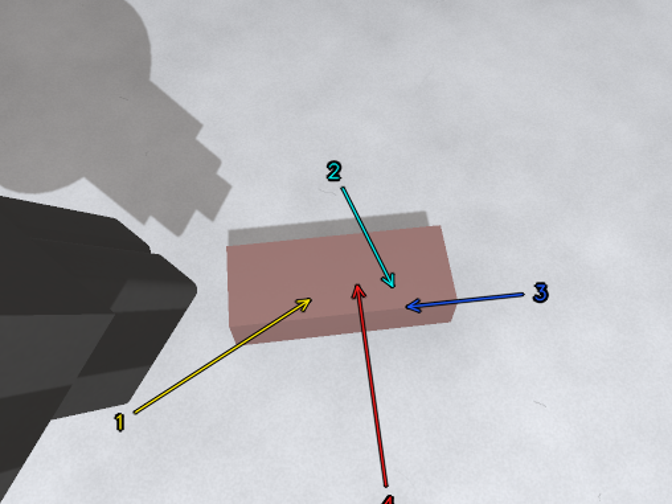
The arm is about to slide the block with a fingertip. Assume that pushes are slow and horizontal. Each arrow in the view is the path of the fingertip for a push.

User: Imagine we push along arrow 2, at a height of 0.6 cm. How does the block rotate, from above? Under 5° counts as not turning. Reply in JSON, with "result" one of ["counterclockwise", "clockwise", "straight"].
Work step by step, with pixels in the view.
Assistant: The push goes from [342, 188] to [392, 286].
In the view, it goes mostly down.
The center of mass is at [340, 284].
The push's line passes right of the center of mass.
Pushing down, right of the center of mass, turns it clockwise.
Answer: {"result": "clockwise"}
